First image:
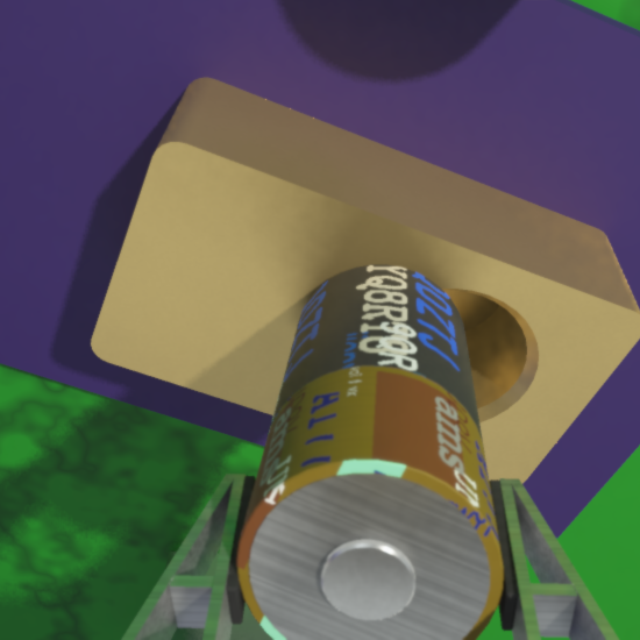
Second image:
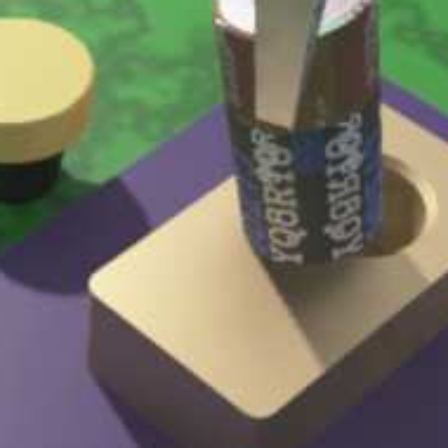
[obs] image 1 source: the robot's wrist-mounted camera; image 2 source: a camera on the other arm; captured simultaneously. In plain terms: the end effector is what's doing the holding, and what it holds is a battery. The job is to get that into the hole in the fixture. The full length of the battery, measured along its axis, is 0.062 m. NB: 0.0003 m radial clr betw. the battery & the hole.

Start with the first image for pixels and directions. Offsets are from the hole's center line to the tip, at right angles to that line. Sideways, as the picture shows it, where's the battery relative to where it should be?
Too far left
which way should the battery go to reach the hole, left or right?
right
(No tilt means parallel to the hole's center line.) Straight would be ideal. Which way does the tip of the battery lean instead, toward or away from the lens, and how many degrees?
Away from the lens, 13.3°
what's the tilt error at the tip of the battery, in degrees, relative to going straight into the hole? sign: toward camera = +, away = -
-13.3°
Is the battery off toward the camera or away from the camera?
toward the camera
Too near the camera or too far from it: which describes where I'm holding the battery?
Too near the camera.
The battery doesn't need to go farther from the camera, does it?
Yes, it does.
